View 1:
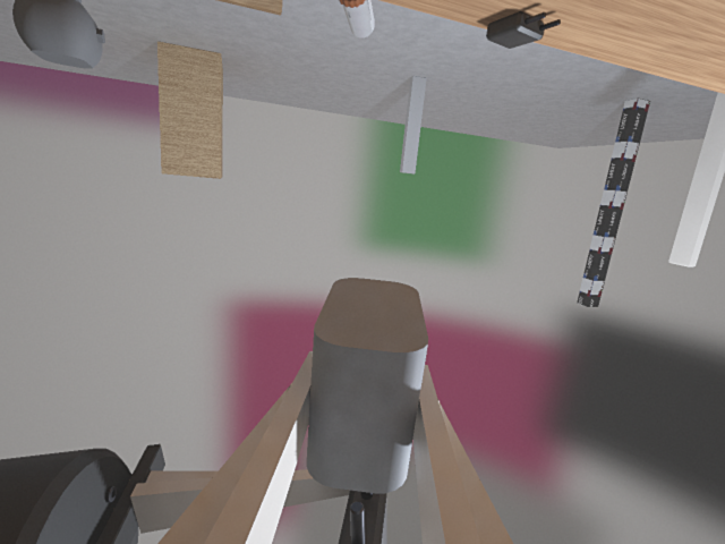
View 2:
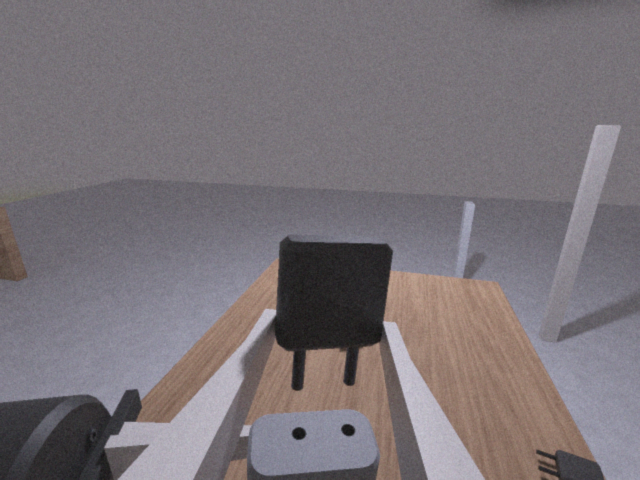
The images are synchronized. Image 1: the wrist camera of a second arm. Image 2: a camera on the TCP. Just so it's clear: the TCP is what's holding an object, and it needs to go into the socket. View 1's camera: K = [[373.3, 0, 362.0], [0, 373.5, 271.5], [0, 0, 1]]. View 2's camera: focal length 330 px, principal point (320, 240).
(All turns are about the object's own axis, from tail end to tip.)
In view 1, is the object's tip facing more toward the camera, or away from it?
Toward
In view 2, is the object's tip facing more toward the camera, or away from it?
Away
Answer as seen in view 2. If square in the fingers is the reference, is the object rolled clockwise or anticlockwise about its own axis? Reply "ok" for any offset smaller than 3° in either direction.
Anticlockwise
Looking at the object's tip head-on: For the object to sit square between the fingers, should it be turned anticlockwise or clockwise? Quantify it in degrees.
18° anticlockwise
